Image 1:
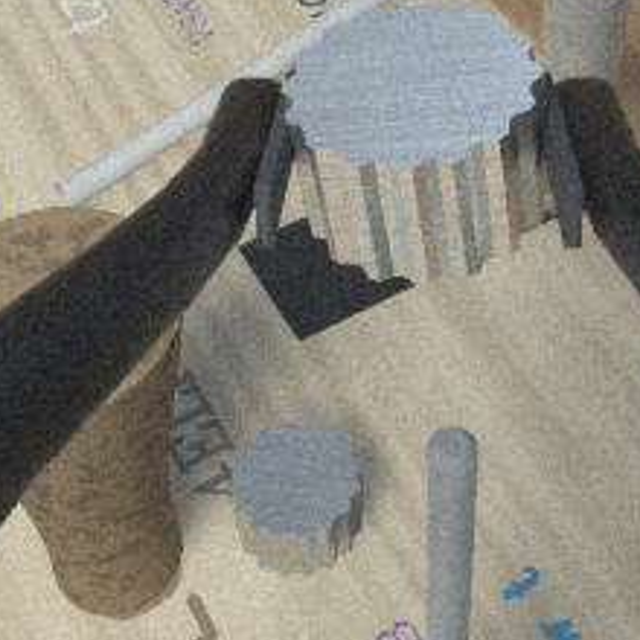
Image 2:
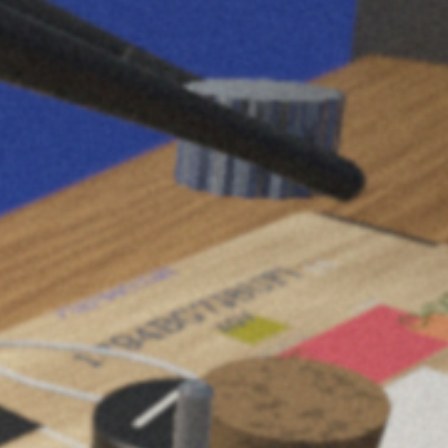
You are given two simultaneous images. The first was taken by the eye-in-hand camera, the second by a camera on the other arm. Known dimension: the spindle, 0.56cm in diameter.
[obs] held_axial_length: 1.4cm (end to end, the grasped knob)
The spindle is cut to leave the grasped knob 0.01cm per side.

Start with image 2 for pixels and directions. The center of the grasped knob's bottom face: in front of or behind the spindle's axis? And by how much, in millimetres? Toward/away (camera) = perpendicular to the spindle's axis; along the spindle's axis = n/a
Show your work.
Image 2: bottom at [252, 184], spindle at [196, 383]
Image 1: bottom at [427, 192], spindle at [452, 443]
Let g be the gap along the axis, d the offset away from image 2's camera, and s the offset to the right in image 2
s ≈ 6.0 mm
In image 2 it looks 30.7 mm out along the axis: 0.9 g + 0.44 d - 0.01 s = 30.7
In image 1 it looks -3.1 mm across the axis (right is positive): -0.94 d + 0.35 s = -3.1
Solving: g = 31.5 mm, d = 5.5 mm
Answer: behind, 5.5 mm

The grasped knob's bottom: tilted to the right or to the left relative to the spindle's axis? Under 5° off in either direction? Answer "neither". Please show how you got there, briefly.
Bottom at [252, 184]
10 mm back along its center line: [260, 118]
If it were straight, that would be at [258, 119]
The difference has a component of 1.8 px to the right
At about 6.95 px/mm, that's 1.8 / 6.95 = 0.3 mm
Its back end leans asin(0.3 / 10) = 2° that way, so its bottom points to the left
Answer: neither

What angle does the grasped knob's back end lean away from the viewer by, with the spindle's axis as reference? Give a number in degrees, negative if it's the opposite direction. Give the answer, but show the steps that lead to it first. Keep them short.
Bottom at [252, 184]
10 mm back along its center line: [260, 118]
If it were straight, that would be at [258, 119]
The difference has a component of 2.4 px away from the viewer
At about 1.86 px/mm, that's 2.4 / 1.86 = 1.3 mm
Its back end leans asin(1.3 / 10) = 7° that way, so its bottom points toward the viewer
Answer: 7
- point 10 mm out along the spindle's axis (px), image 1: [454, 390]
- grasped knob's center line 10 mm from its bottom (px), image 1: [416, 114]
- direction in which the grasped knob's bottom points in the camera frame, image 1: [0.11, 0.77, 0.62]
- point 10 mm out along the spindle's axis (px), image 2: [200, 325]
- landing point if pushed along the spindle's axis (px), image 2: [236, 371]
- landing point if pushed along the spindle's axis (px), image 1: [426, 382]

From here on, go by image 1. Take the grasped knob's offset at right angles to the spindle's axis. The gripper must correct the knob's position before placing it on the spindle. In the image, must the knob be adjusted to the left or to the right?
To the right

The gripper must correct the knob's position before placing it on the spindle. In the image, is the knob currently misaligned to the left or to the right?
To the left
